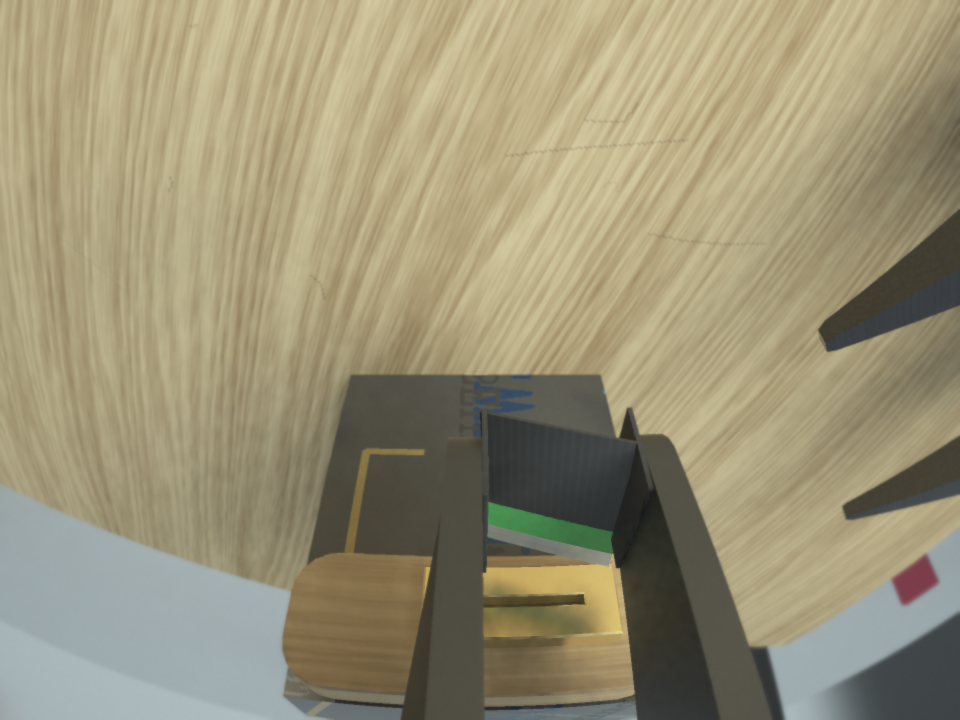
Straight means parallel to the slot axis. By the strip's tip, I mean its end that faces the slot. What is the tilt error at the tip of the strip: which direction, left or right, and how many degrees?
Right, 3.8°
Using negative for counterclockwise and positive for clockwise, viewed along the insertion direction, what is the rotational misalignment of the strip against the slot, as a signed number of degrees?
+20.9°
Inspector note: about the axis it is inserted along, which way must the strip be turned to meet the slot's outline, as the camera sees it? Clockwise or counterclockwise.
counterclockwise
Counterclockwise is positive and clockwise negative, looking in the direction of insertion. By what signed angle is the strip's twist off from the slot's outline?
-20.9°
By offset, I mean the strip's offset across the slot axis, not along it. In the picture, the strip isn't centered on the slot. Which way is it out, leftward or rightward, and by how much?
Rightward, 3 mm
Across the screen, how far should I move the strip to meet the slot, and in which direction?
3 mm to the left
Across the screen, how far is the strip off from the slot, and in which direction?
3 mm to the right
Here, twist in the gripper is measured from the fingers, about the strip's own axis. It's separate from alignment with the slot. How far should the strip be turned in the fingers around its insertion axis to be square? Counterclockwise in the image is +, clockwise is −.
21.0°
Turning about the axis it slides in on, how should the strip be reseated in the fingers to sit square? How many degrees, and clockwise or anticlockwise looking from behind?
21.0 degrees anticlockwise
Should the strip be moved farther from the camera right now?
No
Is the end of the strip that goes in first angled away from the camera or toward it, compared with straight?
toward
